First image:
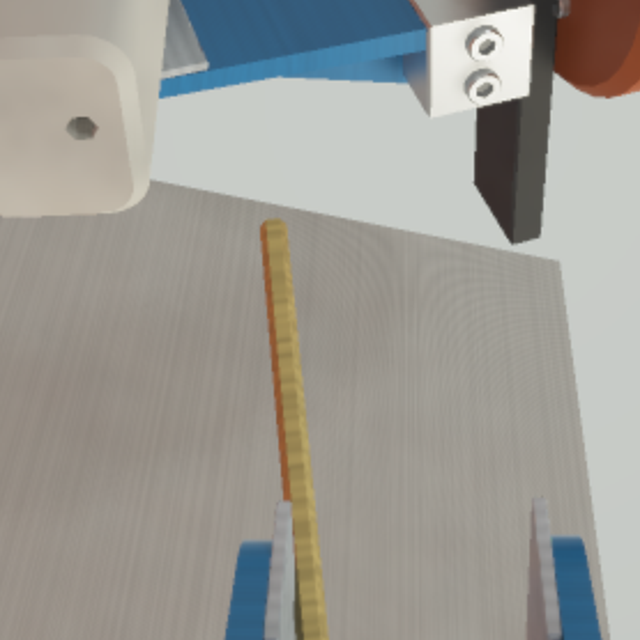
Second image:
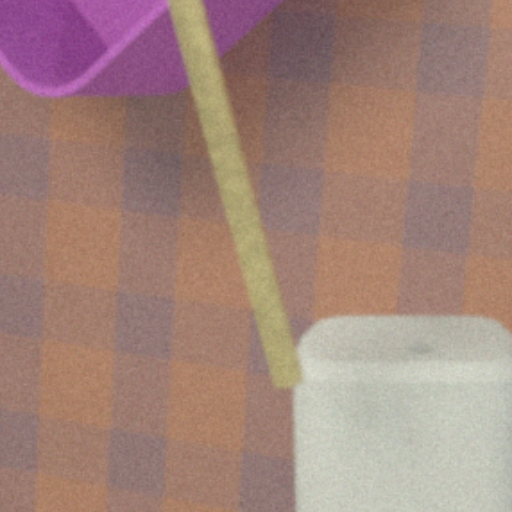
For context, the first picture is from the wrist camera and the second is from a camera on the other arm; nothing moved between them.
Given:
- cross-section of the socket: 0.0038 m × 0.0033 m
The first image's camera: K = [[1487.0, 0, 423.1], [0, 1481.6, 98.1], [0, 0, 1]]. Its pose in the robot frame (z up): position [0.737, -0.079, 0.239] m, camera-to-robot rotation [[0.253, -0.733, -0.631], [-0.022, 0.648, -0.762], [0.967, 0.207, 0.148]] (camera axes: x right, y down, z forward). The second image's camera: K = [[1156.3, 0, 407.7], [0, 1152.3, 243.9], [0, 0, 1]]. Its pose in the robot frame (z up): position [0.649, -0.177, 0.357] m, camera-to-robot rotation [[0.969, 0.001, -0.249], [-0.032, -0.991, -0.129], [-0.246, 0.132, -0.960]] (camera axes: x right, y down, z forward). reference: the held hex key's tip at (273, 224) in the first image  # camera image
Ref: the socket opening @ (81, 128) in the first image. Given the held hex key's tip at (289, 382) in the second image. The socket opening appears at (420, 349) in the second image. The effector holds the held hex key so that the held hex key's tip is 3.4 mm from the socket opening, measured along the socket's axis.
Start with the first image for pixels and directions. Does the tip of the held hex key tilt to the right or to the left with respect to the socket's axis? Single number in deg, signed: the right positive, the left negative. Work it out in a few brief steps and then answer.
Tip at (273, 224)
30 mm back along its center line: (294, 453)
If it were straight, that would be at (270, 421)
The difference has a component of 29.8 px to the right
At about 9.45 px/mm, that's 29.8 / 9.45 = 3.2 mm
Its tail end leans asin(3.2 / 30) = 6° that way, so its tip points to the left
Final answer: -6

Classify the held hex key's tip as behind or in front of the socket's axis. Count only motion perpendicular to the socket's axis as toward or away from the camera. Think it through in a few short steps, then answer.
The first image: tip at (273, 224), socket at (81, 128)
The second image: tip at (289, 382), socket at (420, 349)
Let g be the gap along the axis, d the offset away from the first image's camera, and s the offset to the right in the first image
s ≈ 23.1 mm
In the first image it looks 7.9 mm out along the axis: 0.65 g + 0.76 d - 0.08 s = 7.9
In the second image it looks -3.4 mm out along the axis: 0.95 g + 0.04 d - 0.31 s = -3.4
Solving: g = 3.5 mm, d = 9.8 mm
Final answer: behind

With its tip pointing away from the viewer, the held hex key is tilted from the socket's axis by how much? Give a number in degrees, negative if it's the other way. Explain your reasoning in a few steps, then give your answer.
Tip at (273, 224)
30 mm back along its center line: (294, 453)
If it were straight, that would be at (270, 421)
The difference has a component of 36.9 px away from the viewer
At about 6.11 px/mm, that's 36.9 / 6.11 = 6.0 mm
Its tail end leans asin(6.0 / 30) = 12° that way, so its tip points toward the viewer
Final answer: -12

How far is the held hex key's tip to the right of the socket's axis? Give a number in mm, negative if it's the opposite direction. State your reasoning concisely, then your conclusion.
Tip at (273, 224), socket at (81, 128)
Gap along the axis ≈ 3.4 mm
Pushed straight in, it lands at (273, 205)
Its miss has a component of 197.1 px to the right
Scale that way ≈ 8.55 px/mm
Offset = 197.1 / 8.55 = 23.1 mm
Final answer: 23.1

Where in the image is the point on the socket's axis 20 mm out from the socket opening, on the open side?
(61, 249)

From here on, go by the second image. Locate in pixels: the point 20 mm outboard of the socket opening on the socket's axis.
(421, 182)

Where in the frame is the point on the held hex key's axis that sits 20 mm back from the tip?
(238, 193)

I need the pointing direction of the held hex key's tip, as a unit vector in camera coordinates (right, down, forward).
[0.22, 0.93, 0.29]

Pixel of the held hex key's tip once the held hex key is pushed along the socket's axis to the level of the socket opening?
(290, 414)
